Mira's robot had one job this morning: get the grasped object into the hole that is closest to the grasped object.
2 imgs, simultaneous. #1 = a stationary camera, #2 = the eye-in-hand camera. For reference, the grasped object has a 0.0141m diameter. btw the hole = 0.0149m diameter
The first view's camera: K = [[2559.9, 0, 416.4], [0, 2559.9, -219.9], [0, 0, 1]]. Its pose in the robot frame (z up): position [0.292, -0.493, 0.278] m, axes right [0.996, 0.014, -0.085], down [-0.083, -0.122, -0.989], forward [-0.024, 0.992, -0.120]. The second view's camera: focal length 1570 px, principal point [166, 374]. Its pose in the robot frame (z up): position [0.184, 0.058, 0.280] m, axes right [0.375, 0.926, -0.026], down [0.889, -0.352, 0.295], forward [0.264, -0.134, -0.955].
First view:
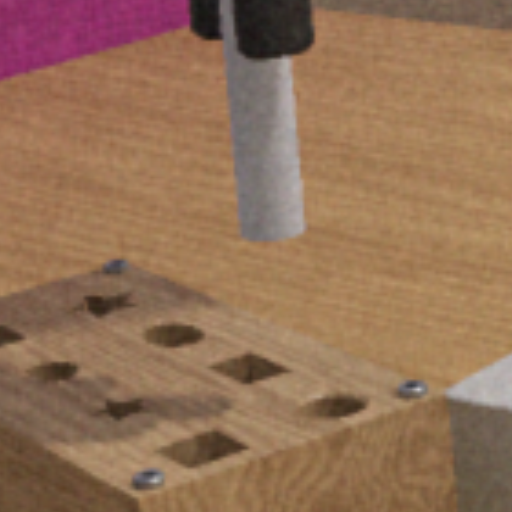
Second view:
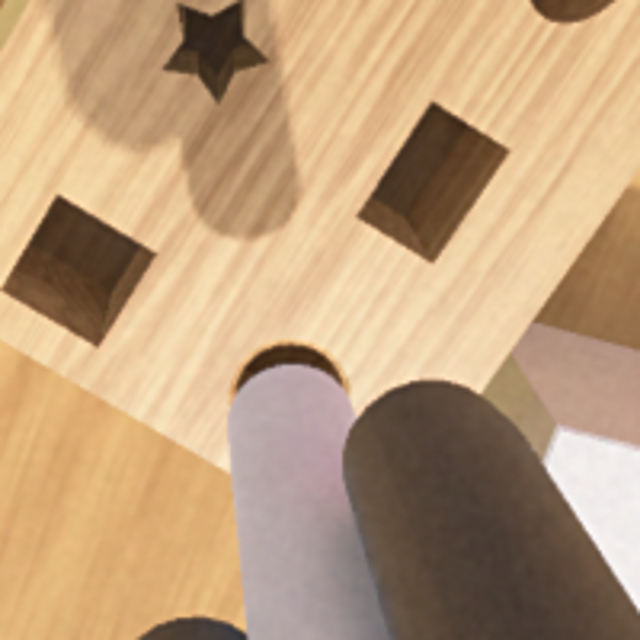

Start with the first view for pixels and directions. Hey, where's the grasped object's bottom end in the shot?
[272, 232]
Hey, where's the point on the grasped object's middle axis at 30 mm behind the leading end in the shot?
[260, 96]
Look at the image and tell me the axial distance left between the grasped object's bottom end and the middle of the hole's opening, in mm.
39 mm
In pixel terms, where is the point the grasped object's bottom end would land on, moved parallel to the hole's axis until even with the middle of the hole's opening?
[289, 405]
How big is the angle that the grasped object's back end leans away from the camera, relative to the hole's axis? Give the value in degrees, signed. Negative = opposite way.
+1
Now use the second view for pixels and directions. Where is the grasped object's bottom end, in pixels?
[291, 426]
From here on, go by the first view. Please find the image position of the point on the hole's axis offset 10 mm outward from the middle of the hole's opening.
[327, 361]
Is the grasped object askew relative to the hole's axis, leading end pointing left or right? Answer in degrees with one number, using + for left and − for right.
0
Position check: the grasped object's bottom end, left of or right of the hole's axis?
left
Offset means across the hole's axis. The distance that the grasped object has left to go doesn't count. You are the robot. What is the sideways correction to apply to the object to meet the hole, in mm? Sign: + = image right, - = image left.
+9 mm
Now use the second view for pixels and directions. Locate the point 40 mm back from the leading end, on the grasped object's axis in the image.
[325, 578]
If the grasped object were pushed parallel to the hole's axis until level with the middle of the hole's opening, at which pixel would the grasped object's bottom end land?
[276, 330]
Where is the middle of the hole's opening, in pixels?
[289, 397]
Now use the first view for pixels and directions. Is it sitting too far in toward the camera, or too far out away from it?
Too far out away from it
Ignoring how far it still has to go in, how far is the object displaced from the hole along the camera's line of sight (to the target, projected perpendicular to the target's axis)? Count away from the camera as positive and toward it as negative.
+3 mm
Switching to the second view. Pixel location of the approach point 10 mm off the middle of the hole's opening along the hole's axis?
[293, 421]
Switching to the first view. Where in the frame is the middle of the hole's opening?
[331, 405]
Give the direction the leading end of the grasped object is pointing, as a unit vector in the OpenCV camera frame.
[0.08, 0.99, 0.10]
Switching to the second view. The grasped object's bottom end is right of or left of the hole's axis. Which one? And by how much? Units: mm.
0 mm
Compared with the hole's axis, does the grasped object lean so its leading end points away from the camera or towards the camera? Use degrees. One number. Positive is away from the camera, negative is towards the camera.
0
